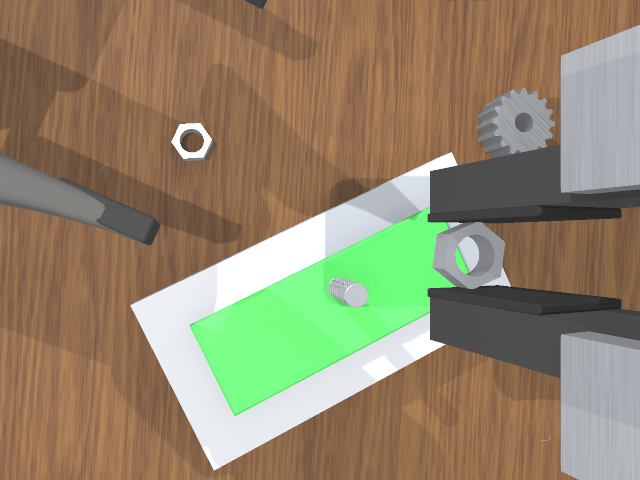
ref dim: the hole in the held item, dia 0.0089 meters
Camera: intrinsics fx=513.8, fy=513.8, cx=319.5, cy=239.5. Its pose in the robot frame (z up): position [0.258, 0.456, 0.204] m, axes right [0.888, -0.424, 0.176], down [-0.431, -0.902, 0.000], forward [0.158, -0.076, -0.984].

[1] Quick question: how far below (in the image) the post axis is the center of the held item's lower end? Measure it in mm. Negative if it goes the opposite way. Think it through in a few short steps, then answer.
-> Leading end at [460, 254], post at [356, 295]
Gap along the axis ≈ 51.0 mm
Pushed straight on, it lands at [390, 250]
Its miss has a component of 51.6 px toward the top of the picture
Scale that way ≈ 3.14 px/mm
Offset = 51.6 / 3.14 = 16.4 mm
Answer: -16.4
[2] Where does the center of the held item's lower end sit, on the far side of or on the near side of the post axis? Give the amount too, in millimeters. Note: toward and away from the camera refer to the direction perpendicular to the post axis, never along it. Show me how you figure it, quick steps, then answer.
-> Leading end at [460, 254], post at [356, 295]
Gap along the axis ≈ 51.0 mm
Pushed straight on, it lands at [390, 250]
Its miss has a component of 22.6 px to the far side
Scale that way ≈ 3.02 px/mm
Offset = 22.6 / 3.02 = 7.5 mm
Answer: 7.5 mm to the far side
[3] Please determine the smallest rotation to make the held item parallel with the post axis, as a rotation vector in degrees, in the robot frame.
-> [0, 0, 0]
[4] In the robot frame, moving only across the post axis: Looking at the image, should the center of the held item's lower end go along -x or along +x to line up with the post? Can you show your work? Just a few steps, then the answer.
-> Move toward the bottom of the picture ≈ 16.5 mm, along [-0.62, -0.78, 0.00]
Move to the far side ≈ -7.5 mm, along [0.78, -0.62, 0.00]
x: 16.5 × -0.62 + -7.5 × 0.78 = -16.1 mm
Answer: -x
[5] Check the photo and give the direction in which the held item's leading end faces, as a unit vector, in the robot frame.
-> [0.00, 0.00, -1.00]
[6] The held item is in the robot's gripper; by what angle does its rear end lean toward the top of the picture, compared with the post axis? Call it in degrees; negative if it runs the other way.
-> 0
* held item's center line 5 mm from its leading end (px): [471, 255]
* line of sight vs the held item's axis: 25°
